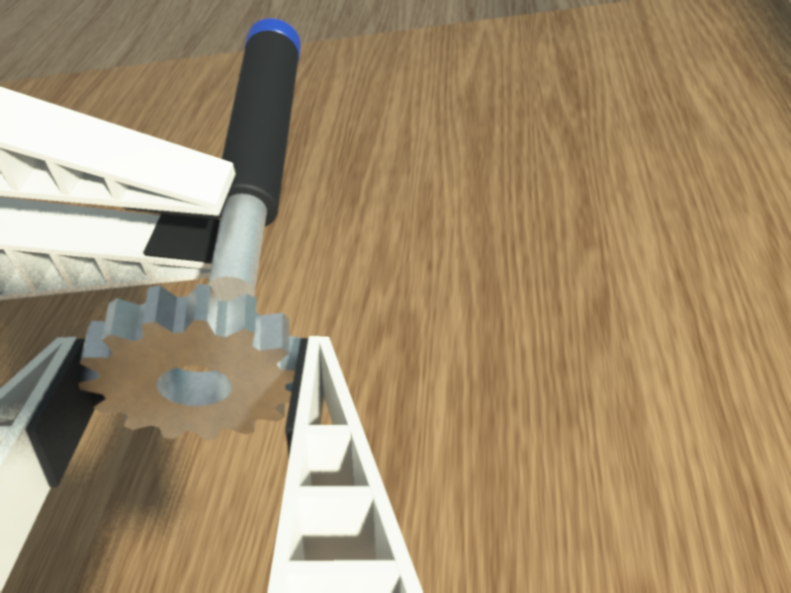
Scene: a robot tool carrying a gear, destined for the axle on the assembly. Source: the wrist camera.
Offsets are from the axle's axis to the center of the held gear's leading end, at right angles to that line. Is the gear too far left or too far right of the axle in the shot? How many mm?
Left, 5 mm
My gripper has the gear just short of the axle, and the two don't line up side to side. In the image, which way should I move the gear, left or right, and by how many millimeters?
Right, 5 mm
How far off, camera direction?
15 mm too close to the camera.
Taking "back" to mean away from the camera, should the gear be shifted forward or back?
back
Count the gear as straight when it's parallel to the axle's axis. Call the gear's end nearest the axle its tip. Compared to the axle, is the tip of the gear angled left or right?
Left.
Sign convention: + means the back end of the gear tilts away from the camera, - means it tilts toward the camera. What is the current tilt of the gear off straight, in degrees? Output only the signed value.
-3
